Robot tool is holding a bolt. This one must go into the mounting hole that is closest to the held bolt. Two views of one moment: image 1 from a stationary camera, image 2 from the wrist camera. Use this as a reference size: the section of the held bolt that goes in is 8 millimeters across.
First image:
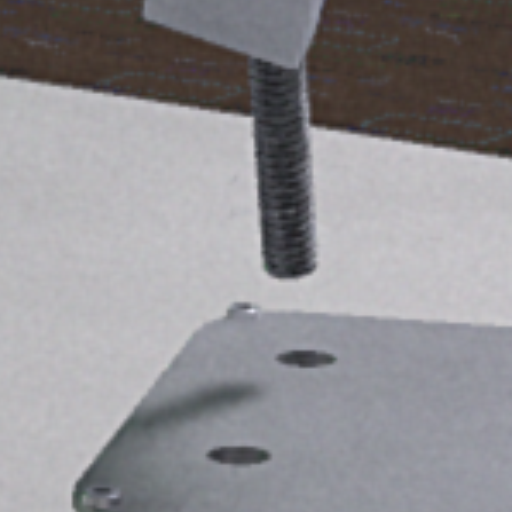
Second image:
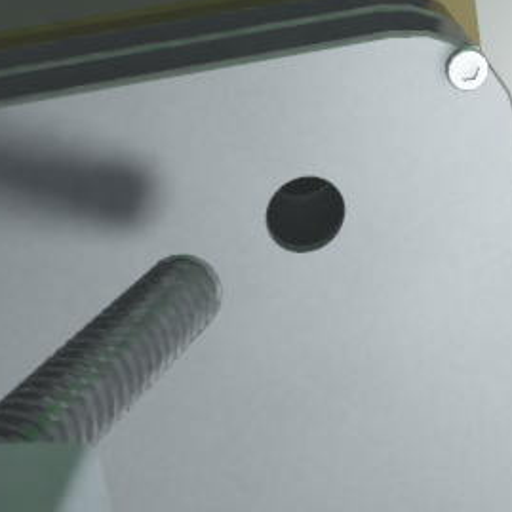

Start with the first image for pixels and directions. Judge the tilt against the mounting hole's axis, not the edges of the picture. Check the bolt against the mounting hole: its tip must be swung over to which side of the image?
Left

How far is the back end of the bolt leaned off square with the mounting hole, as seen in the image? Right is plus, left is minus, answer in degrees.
-4°

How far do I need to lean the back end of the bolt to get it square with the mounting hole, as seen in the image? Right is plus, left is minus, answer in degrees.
4°

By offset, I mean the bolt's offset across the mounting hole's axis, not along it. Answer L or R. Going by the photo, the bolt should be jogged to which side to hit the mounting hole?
R

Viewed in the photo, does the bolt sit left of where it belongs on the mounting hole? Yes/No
Yes

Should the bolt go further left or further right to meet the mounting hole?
right

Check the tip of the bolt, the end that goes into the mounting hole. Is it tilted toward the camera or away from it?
Away from it

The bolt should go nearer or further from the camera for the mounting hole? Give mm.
Further, 12 mm.

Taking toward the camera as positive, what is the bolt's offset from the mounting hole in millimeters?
12 mm
